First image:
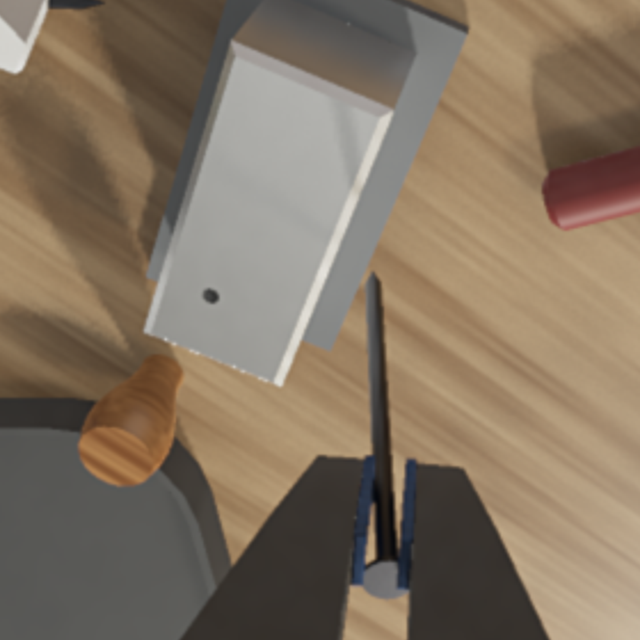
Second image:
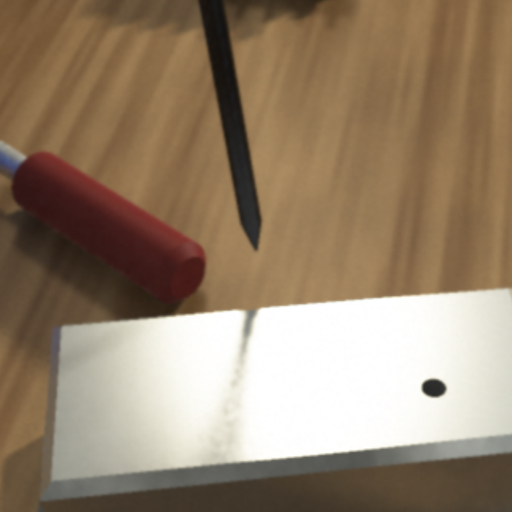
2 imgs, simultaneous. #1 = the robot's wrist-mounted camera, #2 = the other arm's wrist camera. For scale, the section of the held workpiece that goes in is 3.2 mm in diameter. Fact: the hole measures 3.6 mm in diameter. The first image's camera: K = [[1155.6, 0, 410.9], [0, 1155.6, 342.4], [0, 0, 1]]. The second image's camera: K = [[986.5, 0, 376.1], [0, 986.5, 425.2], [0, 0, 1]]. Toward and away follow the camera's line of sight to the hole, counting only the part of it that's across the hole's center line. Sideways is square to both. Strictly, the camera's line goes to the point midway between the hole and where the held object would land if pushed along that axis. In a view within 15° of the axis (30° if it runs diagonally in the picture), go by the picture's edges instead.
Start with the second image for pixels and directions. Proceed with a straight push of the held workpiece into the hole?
No. Swing the held workpiece's tail end 6 degrees to the right and 10 degrees toward the viewer, pivoting on its tip. Shift the held workpiece 25 mm to the right and 24 mm toward the viewer. Then slide it straight in.
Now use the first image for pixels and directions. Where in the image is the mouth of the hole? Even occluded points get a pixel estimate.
[210, 296]
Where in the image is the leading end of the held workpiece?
[372, 271]
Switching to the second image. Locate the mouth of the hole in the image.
[433, 387]
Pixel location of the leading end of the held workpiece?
[256, 250]
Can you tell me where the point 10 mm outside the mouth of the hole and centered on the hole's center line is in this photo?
[439, 335]
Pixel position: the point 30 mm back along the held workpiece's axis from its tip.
[218, 44]
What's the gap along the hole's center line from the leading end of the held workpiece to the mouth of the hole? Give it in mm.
3 mm
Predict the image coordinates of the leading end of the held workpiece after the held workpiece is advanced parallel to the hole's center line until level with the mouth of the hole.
[257, 265]
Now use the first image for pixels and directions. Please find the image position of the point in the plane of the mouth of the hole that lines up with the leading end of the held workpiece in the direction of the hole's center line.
[375, 263]
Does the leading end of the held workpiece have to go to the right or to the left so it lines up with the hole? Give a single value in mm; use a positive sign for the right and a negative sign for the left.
-26
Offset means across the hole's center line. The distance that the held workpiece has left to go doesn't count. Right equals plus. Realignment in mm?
-26 mm
